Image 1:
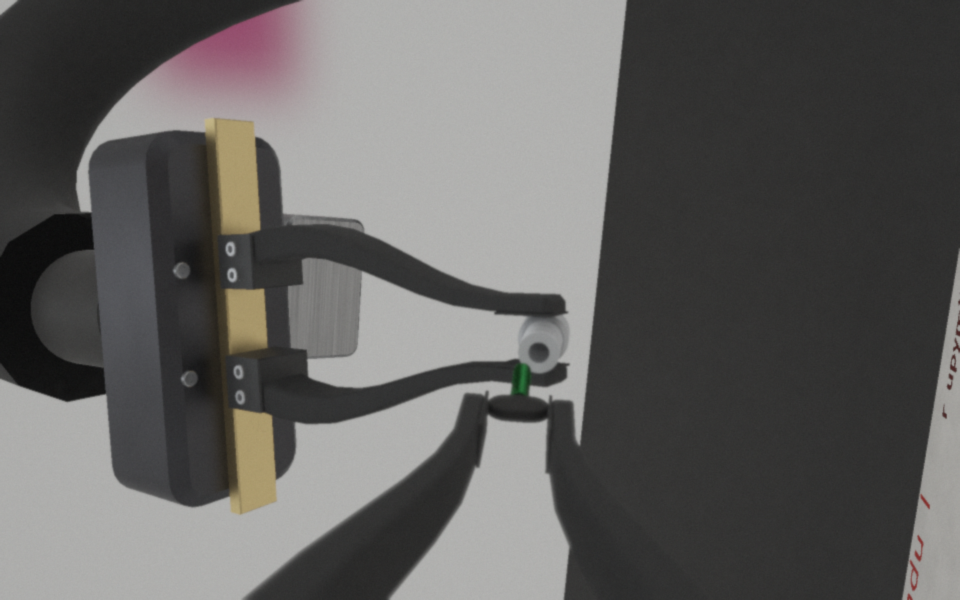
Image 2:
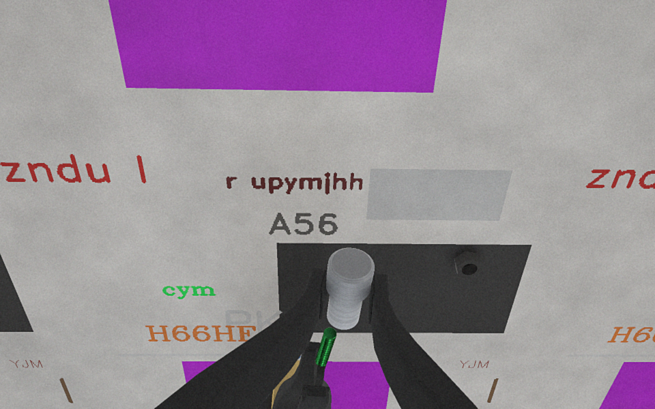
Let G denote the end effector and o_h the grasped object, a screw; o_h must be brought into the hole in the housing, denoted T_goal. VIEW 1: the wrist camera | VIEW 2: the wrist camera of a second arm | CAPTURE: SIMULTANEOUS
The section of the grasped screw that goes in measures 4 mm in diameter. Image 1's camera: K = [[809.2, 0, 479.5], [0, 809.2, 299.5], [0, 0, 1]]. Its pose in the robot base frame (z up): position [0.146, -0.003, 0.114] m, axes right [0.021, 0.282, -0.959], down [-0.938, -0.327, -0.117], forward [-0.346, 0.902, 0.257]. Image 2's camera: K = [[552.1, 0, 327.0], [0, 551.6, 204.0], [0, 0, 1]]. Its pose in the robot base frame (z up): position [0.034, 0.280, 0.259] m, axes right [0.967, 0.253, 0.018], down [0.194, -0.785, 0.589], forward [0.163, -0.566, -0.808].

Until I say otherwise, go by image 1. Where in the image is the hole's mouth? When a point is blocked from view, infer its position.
(538, 352)

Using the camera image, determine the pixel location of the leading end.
(522, 370)

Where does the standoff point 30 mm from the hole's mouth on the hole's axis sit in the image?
(527, 389)

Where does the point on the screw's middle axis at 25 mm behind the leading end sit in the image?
(517, 414)

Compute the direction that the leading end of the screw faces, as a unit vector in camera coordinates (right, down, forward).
[0.09, -0.25, 0.96]

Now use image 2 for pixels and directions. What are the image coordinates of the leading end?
(330, 333)

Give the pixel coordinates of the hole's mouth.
(342, 315)

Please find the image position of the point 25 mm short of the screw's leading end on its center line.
(317, 371)

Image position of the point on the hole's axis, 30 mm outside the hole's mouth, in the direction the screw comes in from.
(334, 368)

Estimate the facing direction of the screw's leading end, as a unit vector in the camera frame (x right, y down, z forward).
[0.16, -0.67, -0.72]

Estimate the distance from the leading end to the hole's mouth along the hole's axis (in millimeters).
4.6 mm

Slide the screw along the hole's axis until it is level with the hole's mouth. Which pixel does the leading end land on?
(331, 324)

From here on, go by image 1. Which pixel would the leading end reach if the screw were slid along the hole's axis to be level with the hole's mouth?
(524, 365)

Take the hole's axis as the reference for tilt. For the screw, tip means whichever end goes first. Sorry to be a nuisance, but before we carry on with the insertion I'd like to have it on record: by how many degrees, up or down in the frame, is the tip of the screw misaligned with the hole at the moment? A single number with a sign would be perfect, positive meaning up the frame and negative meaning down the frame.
+5.0°

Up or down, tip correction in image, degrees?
Down 5.0°

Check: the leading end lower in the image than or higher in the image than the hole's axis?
lower

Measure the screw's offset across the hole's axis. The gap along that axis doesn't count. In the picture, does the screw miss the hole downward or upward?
It misses downward in the picture.

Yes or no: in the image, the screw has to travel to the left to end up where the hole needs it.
No

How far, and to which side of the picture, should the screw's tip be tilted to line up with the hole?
3.2° to the right

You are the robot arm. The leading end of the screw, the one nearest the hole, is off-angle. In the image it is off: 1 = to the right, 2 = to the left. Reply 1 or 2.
2
